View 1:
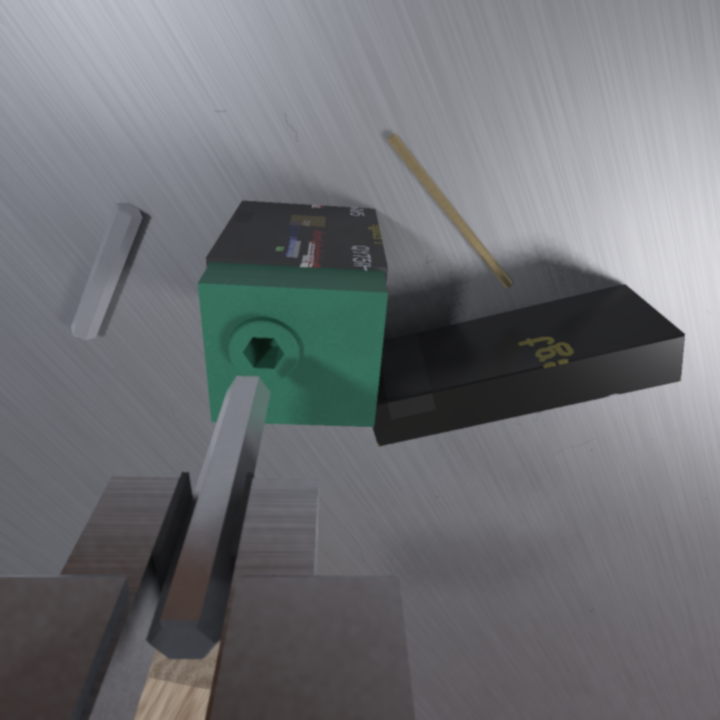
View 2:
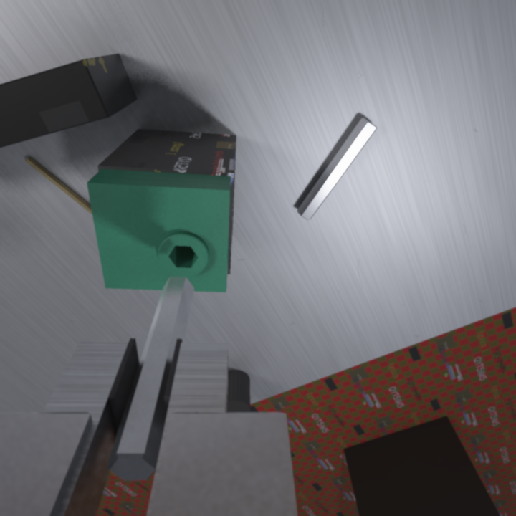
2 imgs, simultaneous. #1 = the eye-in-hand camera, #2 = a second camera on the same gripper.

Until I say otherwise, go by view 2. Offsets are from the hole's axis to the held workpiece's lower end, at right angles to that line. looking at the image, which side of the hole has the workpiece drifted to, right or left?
right
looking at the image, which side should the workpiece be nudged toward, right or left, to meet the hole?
left
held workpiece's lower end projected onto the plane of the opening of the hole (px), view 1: (259, 351)
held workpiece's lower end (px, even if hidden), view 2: (179, 286)
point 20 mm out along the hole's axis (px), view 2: (174, 291)
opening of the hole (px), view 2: (183, 256)
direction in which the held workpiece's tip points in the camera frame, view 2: [-0.04, -0.51, 0.86]
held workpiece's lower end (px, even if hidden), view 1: (249, 390)
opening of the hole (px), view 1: (263, 353)
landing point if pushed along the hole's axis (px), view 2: (186, 258)
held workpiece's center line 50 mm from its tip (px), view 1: (194, 598)
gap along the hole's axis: 16.9 mm
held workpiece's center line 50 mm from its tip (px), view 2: (140, 437)
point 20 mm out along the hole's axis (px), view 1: (251, 400)
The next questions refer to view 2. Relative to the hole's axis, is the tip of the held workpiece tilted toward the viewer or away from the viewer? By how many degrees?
0°
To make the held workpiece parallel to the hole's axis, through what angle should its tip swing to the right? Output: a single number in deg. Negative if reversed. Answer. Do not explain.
0
